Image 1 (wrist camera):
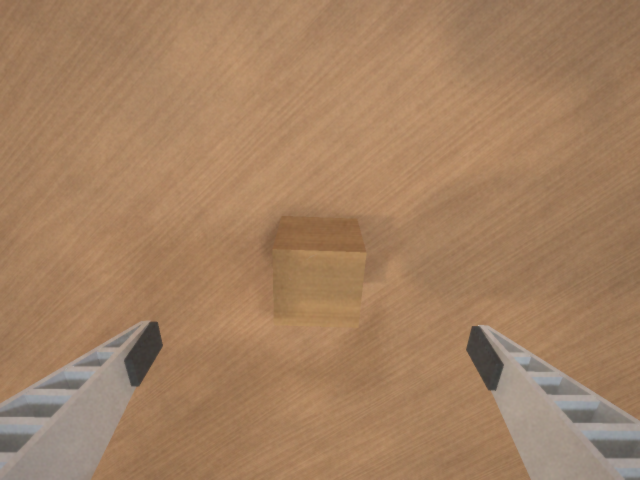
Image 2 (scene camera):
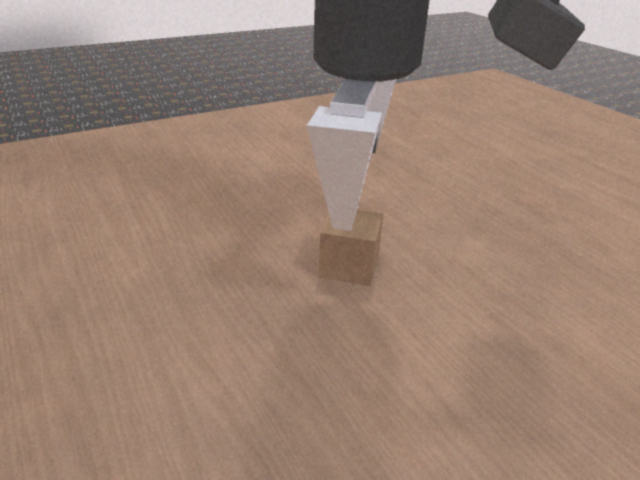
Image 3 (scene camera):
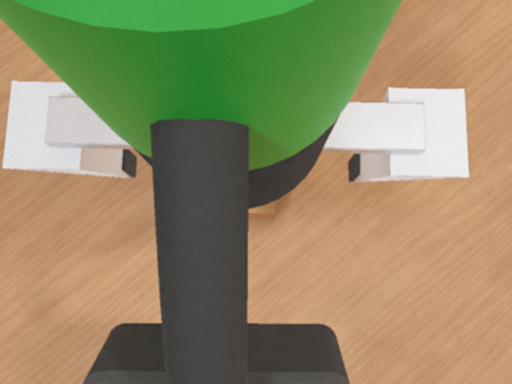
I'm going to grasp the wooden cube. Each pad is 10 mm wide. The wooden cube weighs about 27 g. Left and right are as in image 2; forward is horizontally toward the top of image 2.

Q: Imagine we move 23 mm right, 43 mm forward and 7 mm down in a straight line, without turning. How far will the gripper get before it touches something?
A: All the way
